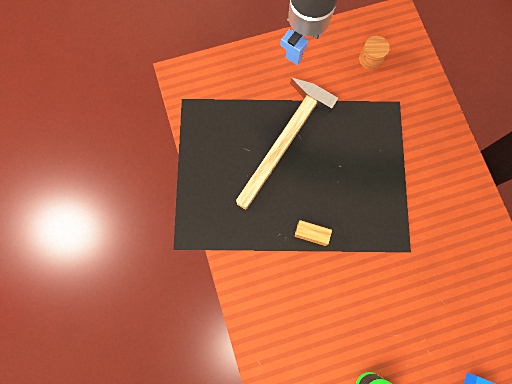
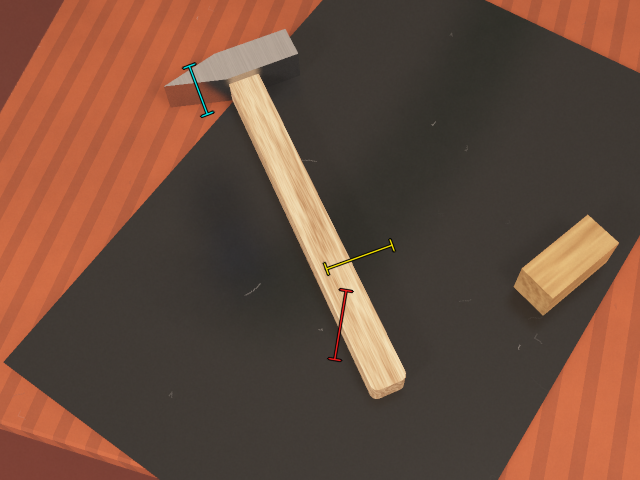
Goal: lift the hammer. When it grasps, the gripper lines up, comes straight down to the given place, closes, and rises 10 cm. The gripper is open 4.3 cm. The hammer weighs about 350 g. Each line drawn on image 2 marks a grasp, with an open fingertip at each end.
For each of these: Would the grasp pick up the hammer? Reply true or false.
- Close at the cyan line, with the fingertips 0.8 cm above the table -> true
